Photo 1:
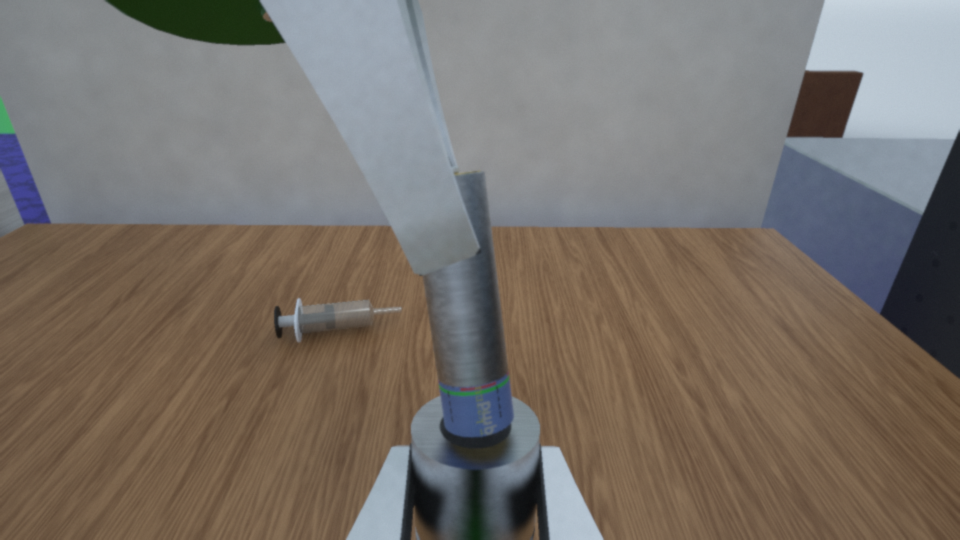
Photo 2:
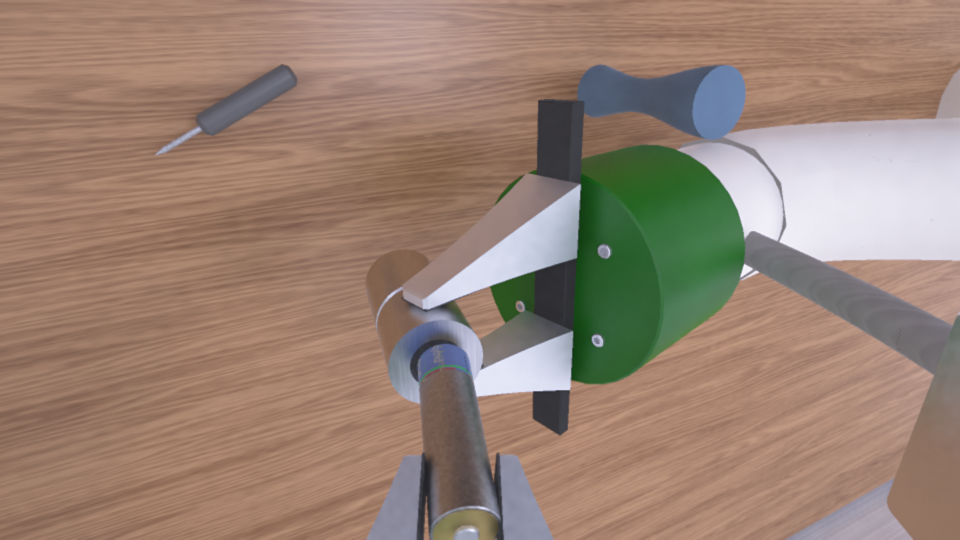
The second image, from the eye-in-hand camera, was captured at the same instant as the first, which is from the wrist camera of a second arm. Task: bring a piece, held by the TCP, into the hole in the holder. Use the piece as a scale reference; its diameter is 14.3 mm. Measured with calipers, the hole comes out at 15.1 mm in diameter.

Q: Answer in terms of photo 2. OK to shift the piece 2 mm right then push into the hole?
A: No. That move goes the wrong way. Swing the piece's back end 10.9° right and 4.5° toward the camera, pivoting on its tip. Move the piece 2 mm left. Then slide it straight in.
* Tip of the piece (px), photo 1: [479, 420]
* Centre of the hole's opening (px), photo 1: [475, 424]
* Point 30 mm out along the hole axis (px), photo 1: [476, 292]
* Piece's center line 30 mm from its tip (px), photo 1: [460, 278]
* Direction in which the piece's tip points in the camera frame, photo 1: [0.12, 0.97, 0.19]
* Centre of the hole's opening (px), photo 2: [436, 363]
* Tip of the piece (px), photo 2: [443, 363]
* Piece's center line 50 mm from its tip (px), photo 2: [466, 532]
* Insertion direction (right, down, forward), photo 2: [-0.30, -0.37, 0.88]
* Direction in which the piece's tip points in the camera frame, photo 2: [-0.14, -0.50, 0.85]
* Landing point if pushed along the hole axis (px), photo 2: [441, 360]
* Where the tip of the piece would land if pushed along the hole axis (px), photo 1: [479, 429]
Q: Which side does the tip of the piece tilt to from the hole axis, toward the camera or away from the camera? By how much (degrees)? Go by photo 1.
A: Toward, 9.1°
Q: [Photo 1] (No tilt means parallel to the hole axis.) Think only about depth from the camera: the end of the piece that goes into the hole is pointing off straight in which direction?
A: Toward the camera
